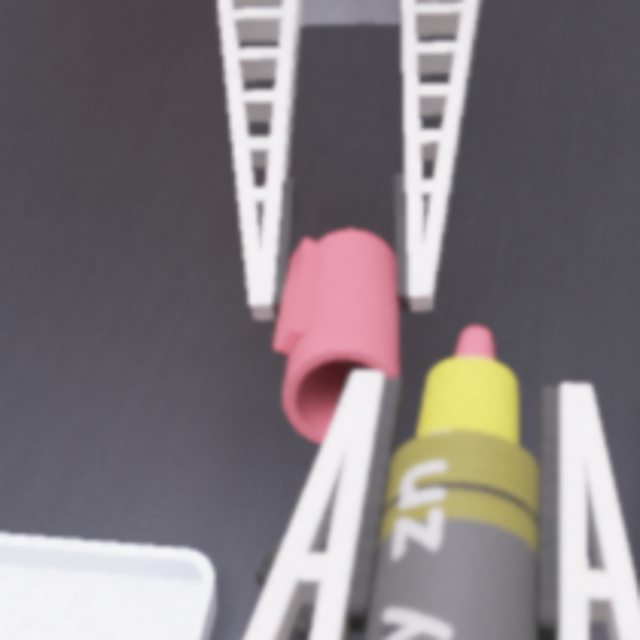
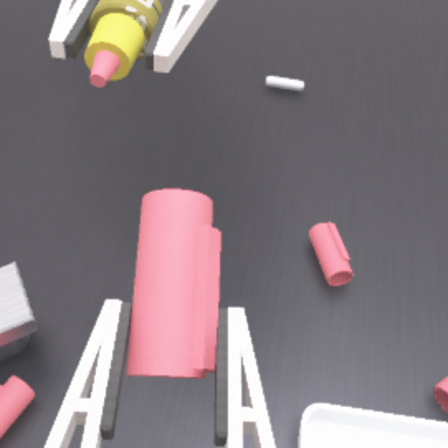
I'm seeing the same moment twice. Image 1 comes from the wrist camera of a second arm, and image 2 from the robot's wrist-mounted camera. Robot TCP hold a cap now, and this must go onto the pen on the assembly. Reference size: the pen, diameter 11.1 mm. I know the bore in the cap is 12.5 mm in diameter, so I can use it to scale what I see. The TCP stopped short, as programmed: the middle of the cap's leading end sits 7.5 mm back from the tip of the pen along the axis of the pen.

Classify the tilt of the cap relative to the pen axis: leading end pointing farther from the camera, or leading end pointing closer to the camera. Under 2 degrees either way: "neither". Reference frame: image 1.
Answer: Closer
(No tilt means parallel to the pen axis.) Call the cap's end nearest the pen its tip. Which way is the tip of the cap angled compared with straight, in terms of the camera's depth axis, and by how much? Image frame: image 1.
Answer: Toward the camera, 22.0°
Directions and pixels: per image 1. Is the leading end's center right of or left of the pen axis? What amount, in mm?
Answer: Left, 15.6 mm
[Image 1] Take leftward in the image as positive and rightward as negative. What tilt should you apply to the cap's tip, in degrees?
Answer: 5.4°
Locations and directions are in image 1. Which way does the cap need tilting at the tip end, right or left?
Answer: Left
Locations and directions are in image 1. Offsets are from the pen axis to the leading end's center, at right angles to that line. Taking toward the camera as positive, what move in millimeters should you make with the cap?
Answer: 26.5 mm
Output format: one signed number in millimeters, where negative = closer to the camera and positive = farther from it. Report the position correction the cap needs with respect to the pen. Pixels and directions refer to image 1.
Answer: -26.5
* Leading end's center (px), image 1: [341, 398]
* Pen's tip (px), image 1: [476, 336]
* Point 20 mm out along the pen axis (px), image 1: [486, 212]
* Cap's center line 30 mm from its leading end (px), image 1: [349, 290]
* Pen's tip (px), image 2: [97, 80]
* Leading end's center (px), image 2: [177, 200]
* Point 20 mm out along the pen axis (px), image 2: [63, 149]
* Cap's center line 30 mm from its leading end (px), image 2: [168, 343]
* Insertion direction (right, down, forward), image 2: [0.17, -0.69, 0.71]
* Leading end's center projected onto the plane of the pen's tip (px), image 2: [184, 175]
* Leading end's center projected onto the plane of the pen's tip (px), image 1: [331, 447]
